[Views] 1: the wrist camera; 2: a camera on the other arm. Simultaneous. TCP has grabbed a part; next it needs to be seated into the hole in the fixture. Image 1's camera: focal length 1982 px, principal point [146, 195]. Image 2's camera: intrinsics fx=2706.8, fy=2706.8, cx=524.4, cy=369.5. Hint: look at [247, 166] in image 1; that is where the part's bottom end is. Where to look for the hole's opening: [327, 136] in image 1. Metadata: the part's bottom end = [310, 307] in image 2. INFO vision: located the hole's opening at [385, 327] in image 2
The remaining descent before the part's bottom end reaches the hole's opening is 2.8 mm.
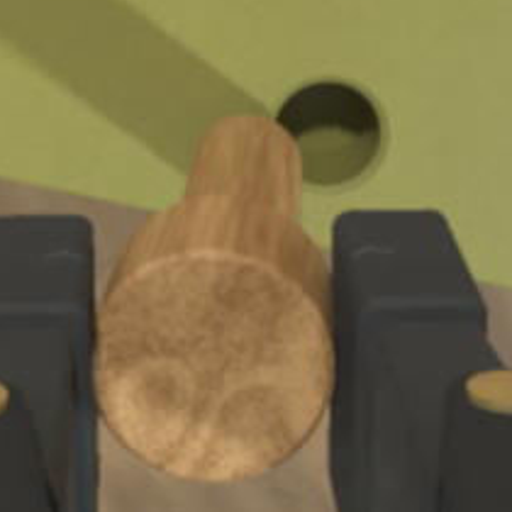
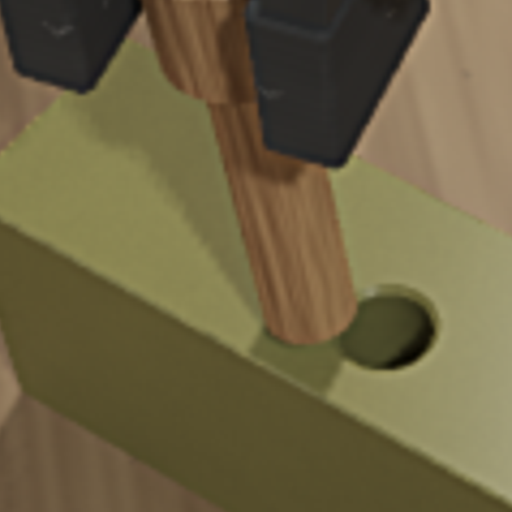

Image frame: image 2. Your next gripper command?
Tilt the part's back end 3° right and 4° towards the camera, pivoting on its tip. Shift the part 7.6 mm right and 2.0 mm towards the camera. Then guide it straight in.
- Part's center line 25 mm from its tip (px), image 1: [232, 246]
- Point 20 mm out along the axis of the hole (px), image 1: [342, 201]
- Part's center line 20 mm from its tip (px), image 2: [279, 180]
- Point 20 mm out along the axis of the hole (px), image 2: [369, 209]
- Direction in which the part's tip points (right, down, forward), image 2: [0.10, 0.63, 0.77]
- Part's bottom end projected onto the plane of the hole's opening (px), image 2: [312, 323]
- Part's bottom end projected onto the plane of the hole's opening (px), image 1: [246, 158]
